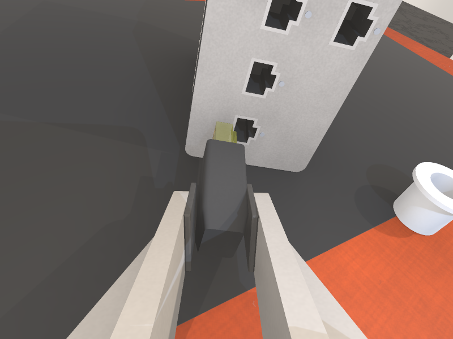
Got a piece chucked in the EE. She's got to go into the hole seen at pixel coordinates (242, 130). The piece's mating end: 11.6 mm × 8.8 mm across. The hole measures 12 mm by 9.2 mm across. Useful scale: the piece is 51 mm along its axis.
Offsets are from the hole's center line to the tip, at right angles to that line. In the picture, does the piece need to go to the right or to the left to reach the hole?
It needs to go to the right.
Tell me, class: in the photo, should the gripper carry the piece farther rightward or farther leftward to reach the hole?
It should carry it farther rightward.
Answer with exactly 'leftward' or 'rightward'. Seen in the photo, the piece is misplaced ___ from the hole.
leftward
